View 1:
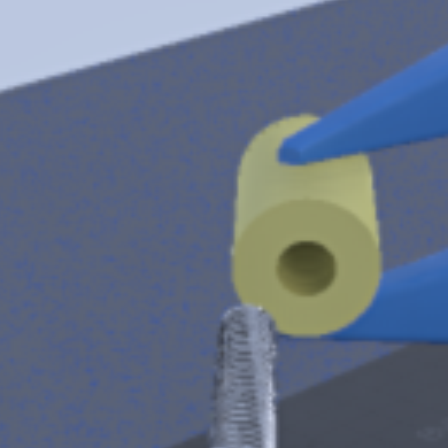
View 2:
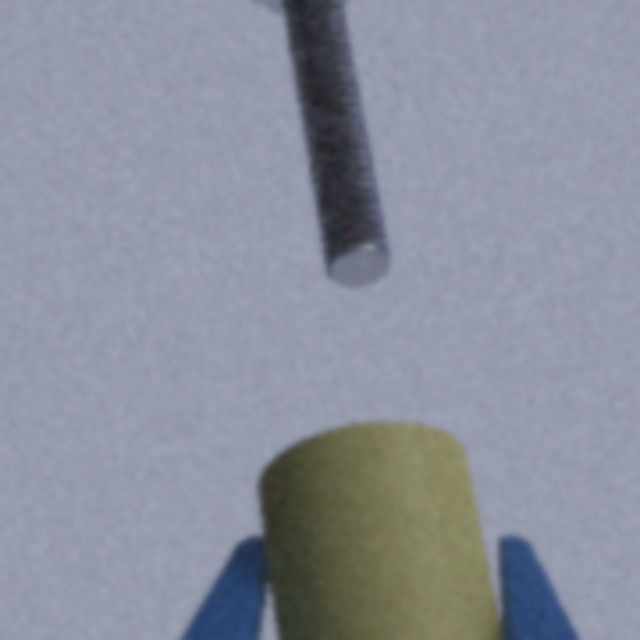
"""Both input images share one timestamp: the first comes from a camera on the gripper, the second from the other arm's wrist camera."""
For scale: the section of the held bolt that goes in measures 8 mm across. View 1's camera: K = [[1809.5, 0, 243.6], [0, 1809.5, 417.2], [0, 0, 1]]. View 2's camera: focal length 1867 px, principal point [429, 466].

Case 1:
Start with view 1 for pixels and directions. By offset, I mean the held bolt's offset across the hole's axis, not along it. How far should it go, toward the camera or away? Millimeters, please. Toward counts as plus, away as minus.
-4.7 mm
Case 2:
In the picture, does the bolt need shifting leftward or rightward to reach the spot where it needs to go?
It needs shifting rightward.
